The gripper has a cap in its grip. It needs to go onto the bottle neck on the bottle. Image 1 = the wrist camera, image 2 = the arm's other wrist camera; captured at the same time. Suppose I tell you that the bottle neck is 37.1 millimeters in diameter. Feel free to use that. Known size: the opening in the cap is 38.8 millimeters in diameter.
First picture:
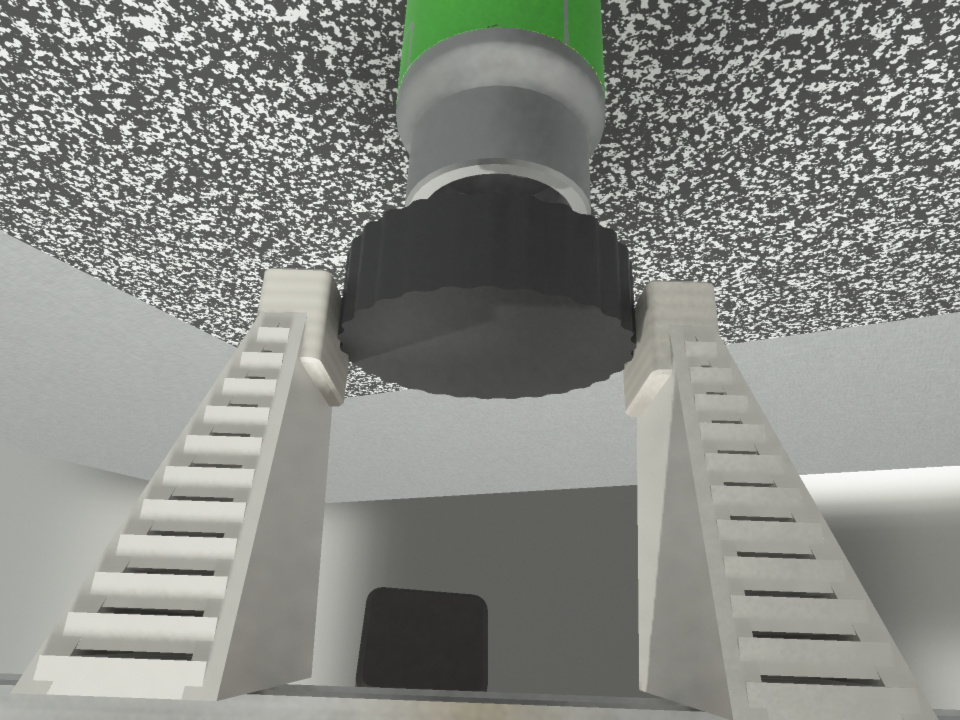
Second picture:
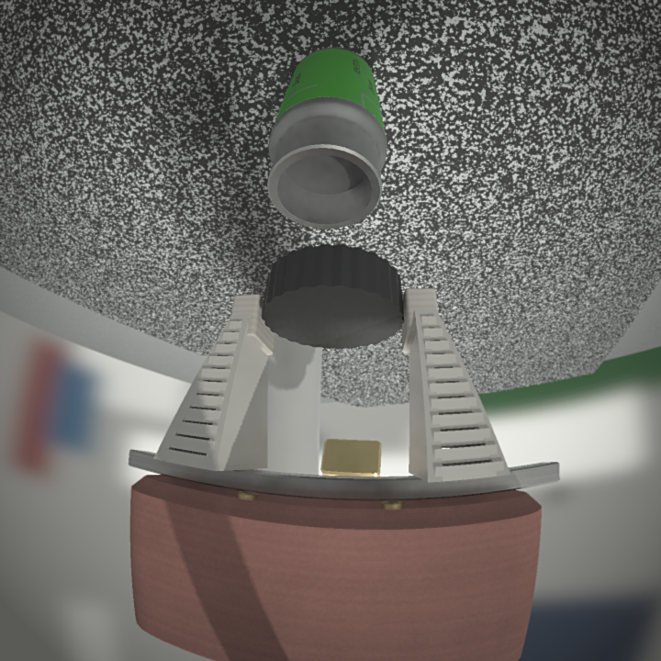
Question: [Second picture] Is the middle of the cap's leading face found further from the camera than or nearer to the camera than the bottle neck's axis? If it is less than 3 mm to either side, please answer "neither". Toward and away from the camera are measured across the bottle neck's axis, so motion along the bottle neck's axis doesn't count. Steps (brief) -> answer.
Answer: The second picture: leading end at [334, 286], bottle neck at [324, 192]
The first picture: leading end at [488, 275], bottle neck at [497, 222]
Let g be the gap along the axis, d the offset away from the second picture's camera, and s the offset to the right in the second picture
s ≈ 4.7 mm
In the second picture it looks 30.3 mm out along the axis: 0.66 g + 0.75 d - 0.03 s = 30.3
In the first picture it looks 8.3 mm out along the axis: 0.83 g - 0.55 d - 0.1 s = 8.3
Solving: g = 23.7 mm, d = 19.8 mm
Answer: Further

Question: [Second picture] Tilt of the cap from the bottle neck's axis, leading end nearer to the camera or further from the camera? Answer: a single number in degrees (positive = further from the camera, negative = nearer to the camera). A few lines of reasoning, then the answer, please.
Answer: Leading end at [334, 286]
10 mm back along its center line: [333, 313]
If it were straight, that would be at [333, 314]
The difference has a component of 0.2 px nearer to the camera
At about 1.41 px/mm, that's 0.2 / 1.41 = 0.1 mm
Its tail end leans asin(0.1 / 10) = 1° that way, so its leading end points further from the camera
Answer: +1

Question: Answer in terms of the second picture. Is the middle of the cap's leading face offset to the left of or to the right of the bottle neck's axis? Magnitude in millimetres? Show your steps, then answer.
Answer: Leading end at [334, 286], bottle neck at [324, 192]
Gap along the axis ≈ 23.6 mm
Pushed straight on, it lands at [336, 232]
Its miss has a component of 13.7 px to the right
Scale that way ≈ 2.91 px/mm
Offset = 13.7 / 2.91 = 4.7 mm
Answer: Right, 4.7 mm
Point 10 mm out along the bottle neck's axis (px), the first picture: [496, 265]
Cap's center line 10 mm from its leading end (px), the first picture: [487, 333]
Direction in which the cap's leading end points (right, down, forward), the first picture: [0.03, -0.93, 0.36]
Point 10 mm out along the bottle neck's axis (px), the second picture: [322, 214]
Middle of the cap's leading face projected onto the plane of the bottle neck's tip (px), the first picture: [492, 154]
